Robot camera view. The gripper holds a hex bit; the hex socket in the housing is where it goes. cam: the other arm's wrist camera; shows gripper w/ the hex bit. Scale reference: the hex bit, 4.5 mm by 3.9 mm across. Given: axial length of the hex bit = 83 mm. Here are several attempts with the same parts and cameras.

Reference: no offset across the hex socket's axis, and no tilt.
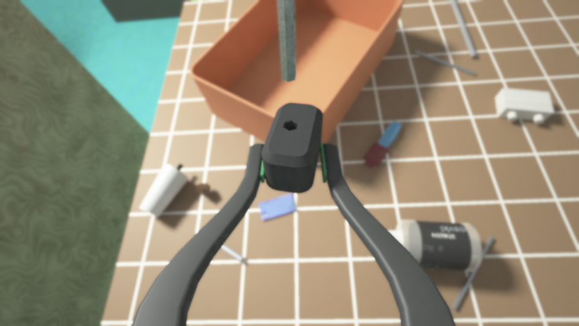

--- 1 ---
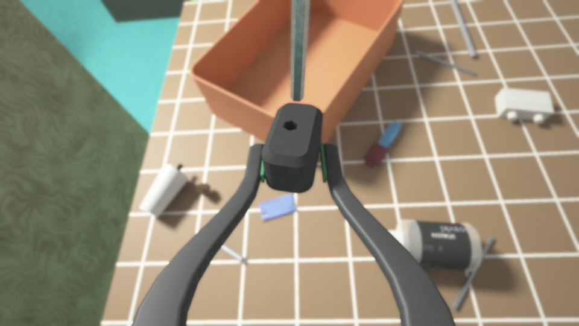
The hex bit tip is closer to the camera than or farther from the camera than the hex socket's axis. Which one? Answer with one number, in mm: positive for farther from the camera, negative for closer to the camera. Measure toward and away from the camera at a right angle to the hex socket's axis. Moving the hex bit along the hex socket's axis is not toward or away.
+4.0
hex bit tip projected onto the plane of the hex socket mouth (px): (297, 117)

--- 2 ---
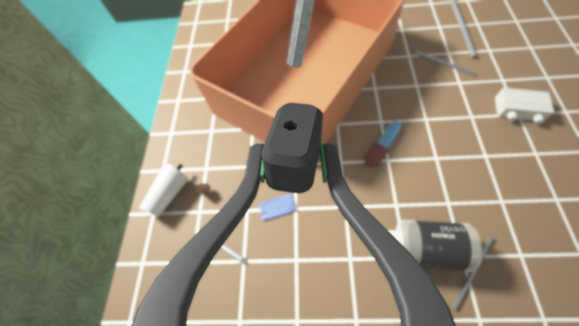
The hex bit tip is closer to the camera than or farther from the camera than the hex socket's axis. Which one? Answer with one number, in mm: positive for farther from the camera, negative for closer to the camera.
-1.7
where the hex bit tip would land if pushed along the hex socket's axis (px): (295, 128)
